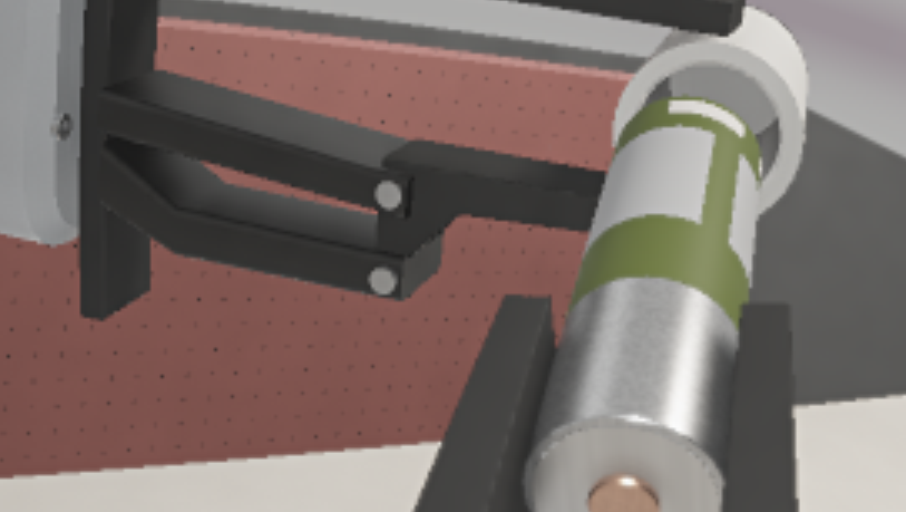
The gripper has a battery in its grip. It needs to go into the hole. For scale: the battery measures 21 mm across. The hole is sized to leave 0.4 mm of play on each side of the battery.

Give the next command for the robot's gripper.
Tilt the battery's back end 15° up in the image, pivoting on its tip. Shift the battery 1.7 mm right and 0.8 mm up in the image. Then slide it straight in.
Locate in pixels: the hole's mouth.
(707, 136)
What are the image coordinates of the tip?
(688, 161)
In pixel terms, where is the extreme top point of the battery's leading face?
(683, 94)
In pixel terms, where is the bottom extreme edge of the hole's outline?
(709, 206)
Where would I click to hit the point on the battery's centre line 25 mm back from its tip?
(669, 256)
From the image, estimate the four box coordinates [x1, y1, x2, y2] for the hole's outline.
[636, 65, 779, 206]
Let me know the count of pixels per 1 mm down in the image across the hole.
6.5
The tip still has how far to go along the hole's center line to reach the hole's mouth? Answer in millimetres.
Can't tell exactly from nearly end-on: about 0 to 22 mm. A side view would help.
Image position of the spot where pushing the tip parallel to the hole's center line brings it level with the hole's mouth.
(696, 141)
